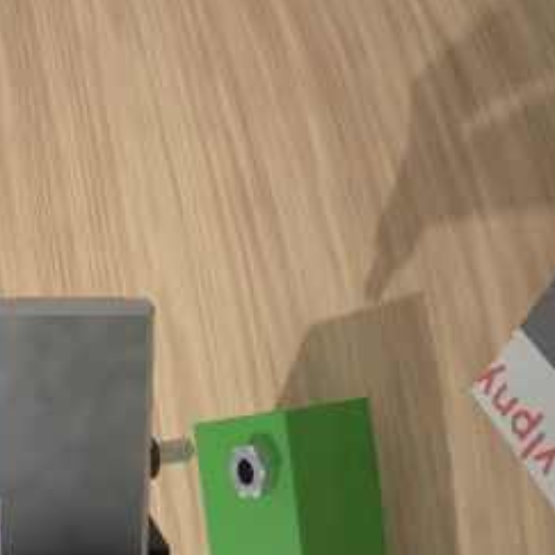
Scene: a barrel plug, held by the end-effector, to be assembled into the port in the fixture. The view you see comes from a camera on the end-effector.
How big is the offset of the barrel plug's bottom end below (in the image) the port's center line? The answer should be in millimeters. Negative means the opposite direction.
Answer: -7.6
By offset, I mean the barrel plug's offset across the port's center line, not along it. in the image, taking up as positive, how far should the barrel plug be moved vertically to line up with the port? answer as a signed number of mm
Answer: -7.6 mm
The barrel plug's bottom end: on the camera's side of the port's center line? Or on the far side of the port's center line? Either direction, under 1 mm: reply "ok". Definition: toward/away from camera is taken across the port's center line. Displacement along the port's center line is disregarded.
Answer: far side
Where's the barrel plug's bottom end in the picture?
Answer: (189, 448)
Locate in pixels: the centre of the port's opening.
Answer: (245, 472)
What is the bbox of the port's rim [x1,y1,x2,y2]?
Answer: [237, 458, 253, 485]
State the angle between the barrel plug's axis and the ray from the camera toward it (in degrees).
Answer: 58°
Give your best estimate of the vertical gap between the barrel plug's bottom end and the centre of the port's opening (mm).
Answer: 6.8 mm
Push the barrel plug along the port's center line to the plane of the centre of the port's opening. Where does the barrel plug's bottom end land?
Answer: (213, 444)
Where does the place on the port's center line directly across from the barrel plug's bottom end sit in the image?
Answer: (220, 477)
